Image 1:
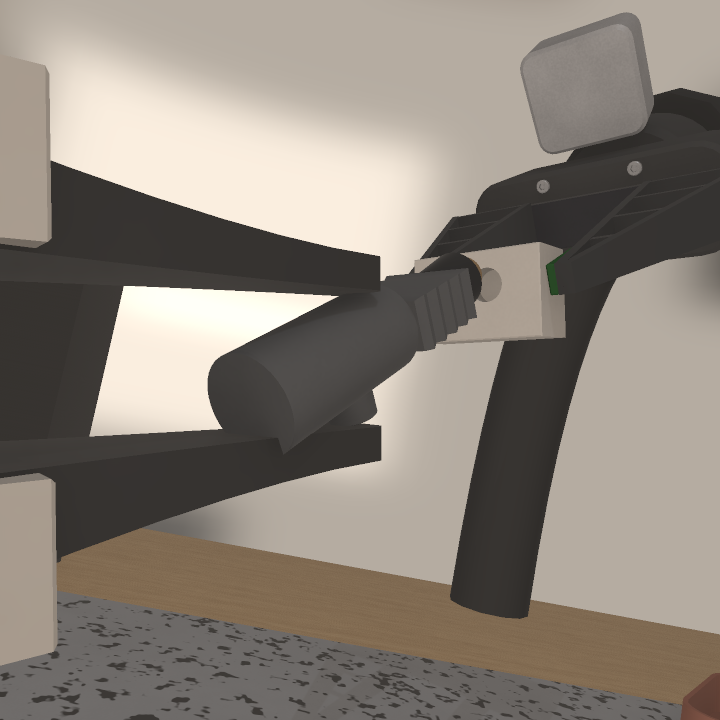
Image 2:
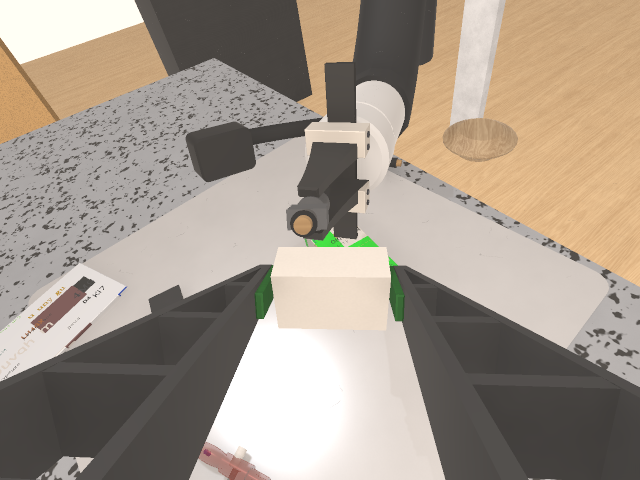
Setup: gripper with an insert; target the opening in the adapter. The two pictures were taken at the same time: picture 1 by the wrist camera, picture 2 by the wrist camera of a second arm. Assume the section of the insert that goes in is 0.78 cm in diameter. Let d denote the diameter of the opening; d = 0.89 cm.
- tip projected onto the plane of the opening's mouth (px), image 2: (294, 269)
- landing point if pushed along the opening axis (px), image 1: (522, 285)
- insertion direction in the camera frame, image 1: [0.61, -0.02, 0.79]
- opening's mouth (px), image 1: (486, 284)
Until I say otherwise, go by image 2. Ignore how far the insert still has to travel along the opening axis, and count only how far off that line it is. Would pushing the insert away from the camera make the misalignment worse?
Yes
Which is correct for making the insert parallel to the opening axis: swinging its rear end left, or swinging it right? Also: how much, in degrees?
4° left
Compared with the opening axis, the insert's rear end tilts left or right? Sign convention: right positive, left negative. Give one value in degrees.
4
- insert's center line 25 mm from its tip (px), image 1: (407, 310)
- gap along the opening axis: 29 mm
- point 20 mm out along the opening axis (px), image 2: (324, 235)
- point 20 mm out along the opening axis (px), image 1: (446, 278)
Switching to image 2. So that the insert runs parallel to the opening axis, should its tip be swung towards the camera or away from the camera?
away
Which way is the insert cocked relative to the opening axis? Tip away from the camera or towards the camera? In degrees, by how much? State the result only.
21° towards
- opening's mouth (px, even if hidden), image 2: (322, 267)
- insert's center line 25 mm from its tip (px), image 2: (308, 216)
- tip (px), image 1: (466, 274)
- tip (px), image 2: (302, 226)
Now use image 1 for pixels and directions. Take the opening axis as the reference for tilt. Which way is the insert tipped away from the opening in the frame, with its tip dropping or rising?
rising
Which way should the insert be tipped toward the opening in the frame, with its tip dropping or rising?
dropping
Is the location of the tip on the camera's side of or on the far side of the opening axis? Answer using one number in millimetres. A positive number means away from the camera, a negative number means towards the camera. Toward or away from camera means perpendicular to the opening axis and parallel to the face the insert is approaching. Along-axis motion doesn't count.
-10
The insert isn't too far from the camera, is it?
No, it isn't.
